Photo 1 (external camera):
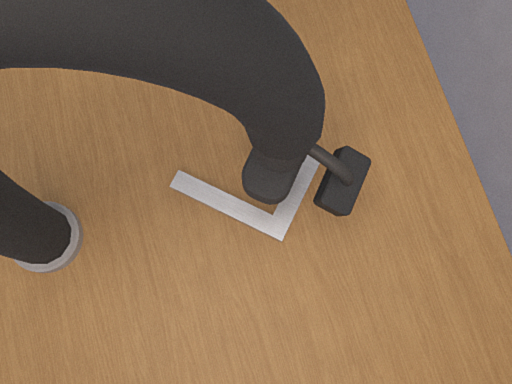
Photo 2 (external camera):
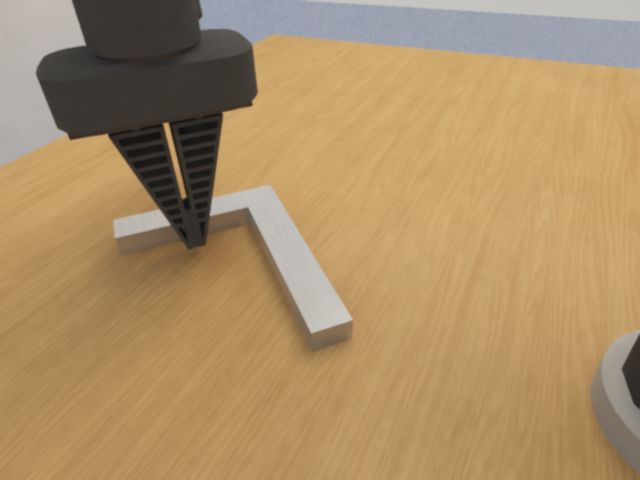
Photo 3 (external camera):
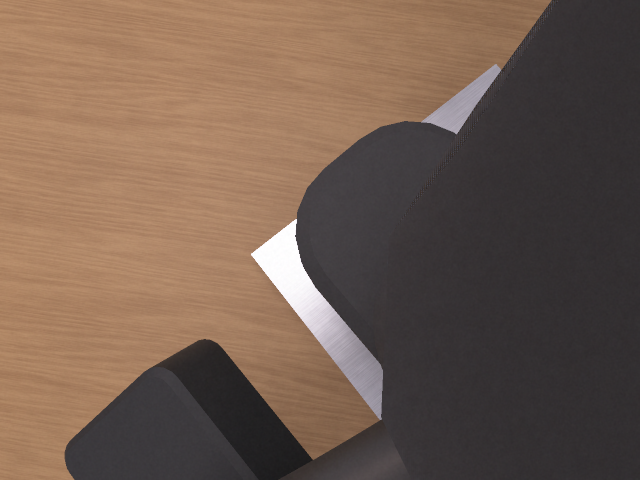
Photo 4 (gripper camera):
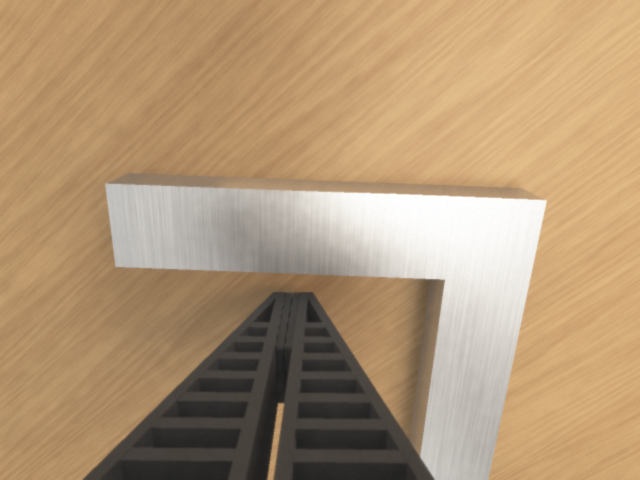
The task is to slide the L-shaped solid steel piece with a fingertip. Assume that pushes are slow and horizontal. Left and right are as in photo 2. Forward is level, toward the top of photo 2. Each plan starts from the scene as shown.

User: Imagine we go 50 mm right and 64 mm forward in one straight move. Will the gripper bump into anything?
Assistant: Yes.

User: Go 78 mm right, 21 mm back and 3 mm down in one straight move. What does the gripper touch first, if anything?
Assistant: The L-shaped solid steel piece

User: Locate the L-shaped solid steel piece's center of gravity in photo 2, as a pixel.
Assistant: (246, 240)

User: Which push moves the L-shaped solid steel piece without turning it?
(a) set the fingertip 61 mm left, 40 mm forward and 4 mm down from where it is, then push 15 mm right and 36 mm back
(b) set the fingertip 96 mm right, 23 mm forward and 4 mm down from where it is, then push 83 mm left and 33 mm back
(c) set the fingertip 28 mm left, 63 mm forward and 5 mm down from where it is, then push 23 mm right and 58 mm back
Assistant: (b)

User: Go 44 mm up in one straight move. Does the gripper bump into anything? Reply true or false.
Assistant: false

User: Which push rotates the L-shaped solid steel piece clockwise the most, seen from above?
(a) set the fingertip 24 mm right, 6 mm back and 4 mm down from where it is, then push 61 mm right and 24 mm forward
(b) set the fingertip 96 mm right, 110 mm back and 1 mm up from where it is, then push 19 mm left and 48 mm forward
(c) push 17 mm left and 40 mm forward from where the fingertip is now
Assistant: (c)

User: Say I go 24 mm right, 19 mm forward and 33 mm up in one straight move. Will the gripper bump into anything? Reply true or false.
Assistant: false

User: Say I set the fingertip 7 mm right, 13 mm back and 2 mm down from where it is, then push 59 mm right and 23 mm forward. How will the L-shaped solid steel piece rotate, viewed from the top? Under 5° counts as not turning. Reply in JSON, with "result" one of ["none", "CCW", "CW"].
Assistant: {"result": "none"}

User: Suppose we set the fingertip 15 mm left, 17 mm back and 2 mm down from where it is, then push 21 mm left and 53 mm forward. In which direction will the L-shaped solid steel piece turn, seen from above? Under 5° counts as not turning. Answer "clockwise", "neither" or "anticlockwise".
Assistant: clockwise

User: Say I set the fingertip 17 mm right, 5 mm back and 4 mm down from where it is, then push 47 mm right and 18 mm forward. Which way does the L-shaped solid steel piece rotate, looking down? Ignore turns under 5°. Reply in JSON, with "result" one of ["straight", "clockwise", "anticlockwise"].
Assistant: {"result": "straight"}

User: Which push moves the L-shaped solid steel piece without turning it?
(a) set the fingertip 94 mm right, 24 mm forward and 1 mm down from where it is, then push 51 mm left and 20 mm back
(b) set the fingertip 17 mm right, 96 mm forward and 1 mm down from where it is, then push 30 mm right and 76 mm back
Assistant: (a)

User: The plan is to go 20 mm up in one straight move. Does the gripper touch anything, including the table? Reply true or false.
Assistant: false

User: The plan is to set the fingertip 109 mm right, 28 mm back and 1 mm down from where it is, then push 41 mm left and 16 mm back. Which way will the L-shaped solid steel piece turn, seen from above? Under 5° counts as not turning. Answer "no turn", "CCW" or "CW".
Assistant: CW

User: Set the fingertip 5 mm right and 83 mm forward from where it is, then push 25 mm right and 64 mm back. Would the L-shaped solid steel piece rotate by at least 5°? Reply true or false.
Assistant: false
